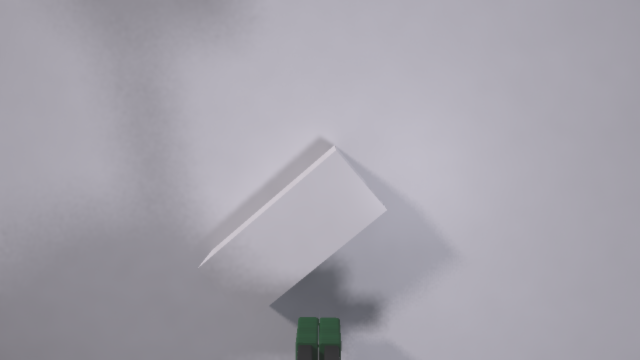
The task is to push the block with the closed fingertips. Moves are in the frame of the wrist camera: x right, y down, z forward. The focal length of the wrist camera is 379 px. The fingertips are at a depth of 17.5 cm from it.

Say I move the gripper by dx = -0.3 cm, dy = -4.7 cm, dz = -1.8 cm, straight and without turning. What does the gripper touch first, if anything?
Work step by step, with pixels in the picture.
Path of the gripper's tip: (318, 330) to (310, 234)
Height above the table: 1.4 cm to 2.3 cm
After 2.1 cm, a finger hits the block at (296, 279).
Answer: The block
